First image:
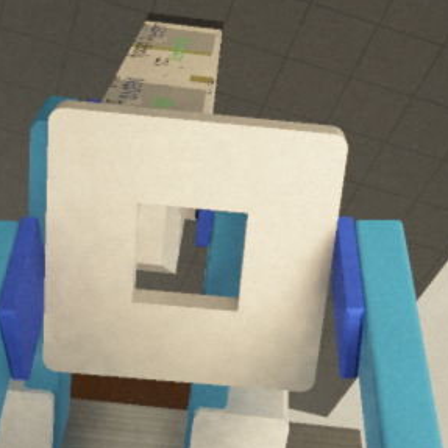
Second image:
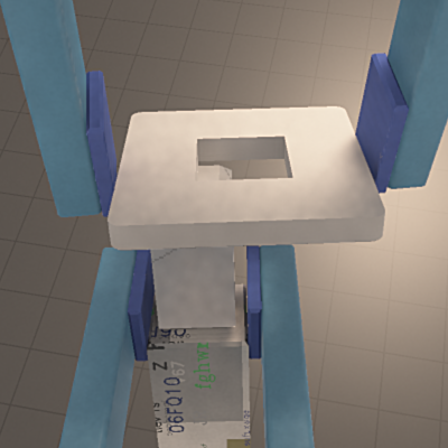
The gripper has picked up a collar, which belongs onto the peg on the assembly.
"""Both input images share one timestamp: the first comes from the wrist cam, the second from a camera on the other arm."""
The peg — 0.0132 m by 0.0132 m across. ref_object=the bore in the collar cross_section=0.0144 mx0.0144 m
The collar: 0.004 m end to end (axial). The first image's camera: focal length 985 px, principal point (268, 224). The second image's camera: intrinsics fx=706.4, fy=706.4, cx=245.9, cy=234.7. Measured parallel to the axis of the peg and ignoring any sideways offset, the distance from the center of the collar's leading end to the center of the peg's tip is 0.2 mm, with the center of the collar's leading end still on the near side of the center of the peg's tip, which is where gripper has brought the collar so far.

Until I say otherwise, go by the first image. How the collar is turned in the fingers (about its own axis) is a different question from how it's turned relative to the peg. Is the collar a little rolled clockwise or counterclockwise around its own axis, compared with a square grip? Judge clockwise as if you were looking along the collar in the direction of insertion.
clockwise
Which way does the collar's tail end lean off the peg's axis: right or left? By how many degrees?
0°
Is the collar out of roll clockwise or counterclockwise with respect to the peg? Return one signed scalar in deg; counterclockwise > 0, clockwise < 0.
1
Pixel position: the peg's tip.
(129, 230)
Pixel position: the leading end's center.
(190, 246)
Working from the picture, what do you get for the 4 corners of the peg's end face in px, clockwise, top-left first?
(97, 195), (166, 203), (161, 265), (94, 258)
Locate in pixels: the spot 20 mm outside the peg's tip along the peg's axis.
(110, 296)
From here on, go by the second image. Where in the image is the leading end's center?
(242, 180)
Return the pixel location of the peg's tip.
(190, 179)
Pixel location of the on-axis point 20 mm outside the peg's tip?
(182, 57)
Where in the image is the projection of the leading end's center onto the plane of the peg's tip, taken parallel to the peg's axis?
(242, 181)
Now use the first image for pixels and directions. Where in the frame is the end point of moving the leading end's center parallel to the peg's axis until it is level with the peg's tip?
(190, 245)
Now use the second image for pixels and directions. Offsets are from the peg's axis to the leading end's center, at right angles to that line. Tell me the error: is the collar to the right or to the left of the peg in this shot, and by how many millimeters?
To the right, 8.3 millimeters
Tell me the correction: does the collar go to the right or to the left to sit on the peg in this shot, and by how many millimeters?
To the left, 8.3 millimeters
